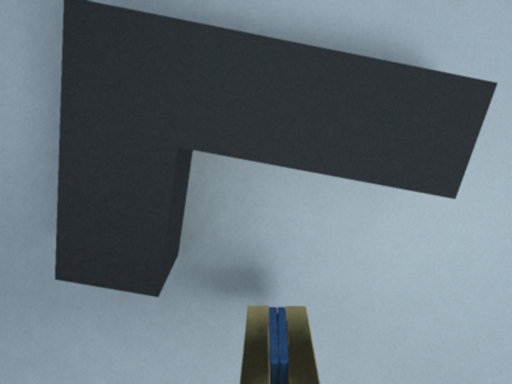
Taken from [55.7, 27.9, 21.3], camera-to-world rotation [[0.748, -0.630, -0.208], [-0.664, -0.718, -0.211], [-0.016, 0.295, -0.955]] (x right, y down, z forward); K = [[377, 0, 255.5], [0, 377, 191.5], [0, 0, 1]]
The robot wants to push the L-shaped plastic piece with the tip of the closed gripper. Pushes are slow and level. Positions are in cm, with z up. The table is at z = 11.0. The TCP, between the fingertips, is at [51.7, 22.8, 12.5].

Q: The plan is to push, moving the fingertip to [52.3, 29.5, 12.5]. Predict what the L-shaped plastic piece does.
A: It slides, and turns clockwise by about 40° (seen from above).
